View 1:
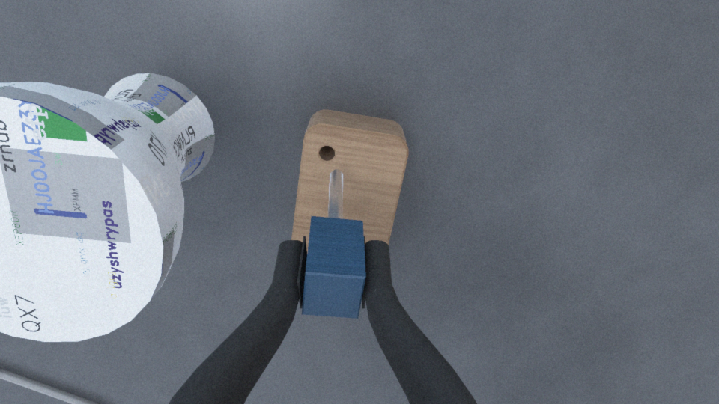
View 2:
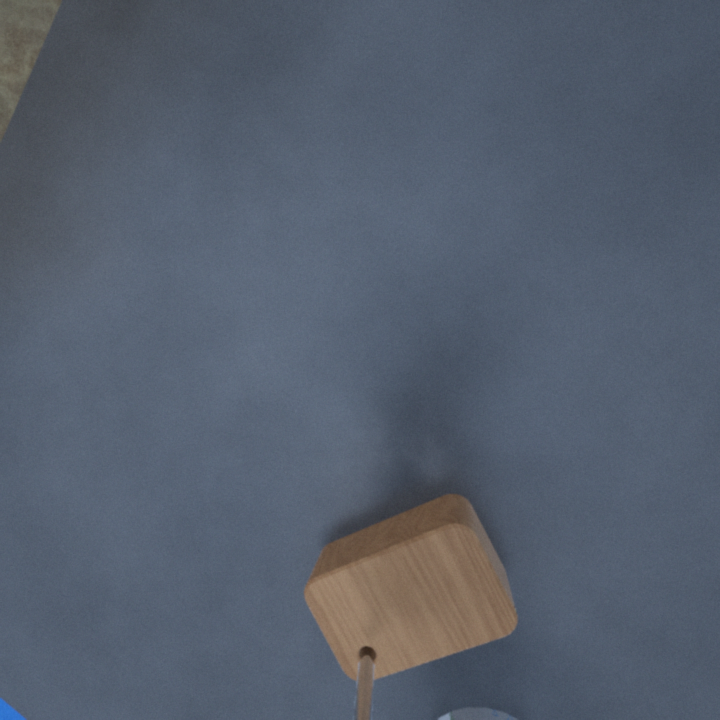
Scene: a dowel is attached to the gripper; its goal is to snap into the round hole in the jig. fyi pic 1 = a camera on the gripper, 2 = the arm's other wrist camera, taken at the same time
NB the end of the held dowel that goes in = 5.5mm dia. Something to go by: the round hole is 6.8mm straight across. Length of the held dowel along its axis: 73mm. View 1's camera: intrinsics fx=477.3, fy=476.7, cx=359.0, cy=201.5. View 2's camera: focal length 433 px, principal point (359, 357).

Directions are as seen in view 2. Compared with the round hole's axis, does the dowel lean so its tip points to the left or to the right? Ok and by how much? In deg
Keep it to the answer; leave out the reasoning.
left, 5 degrees
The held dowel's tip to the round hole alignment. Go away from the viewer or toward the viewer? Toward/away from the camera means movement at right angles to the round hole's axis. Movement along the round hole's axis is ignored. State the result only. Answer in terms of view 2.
away
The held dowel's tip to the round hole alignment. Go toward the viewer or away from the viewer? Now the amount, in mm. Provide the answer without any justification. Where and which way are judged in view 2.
away, 6.6 mm
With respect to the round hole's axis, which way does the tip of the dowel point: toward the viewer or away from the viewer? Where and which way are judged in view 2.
away
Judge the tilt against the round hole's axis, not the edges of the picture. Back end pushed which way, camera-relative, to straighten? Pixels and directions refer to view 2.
Away from the camera.
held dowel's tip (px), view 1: (336, 171)
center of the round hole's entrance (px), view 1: (326, 153)
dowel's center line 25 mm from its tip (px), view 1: (335, 205)
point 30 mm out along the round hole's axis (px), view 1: (321, 180)
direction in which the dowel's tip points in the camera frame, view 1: [-0.02, -0.55, 0.83]
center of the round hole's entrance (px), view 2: (367, 655)
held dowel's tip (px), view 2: (366, 659)
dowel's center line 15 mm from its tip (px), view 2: (364, 692)
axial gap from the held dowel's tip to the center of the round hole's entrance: 8.7 mm
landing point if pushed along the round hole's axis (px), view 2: (370, 640)
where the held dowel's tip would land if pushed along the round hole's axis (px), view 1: (337, 164)
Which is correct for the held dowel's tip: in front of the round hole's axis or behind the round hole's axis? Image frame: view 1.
behind
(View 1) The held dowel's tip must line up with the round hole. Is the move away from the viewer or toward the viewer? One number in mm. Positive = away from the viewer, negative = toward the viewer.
-4.1
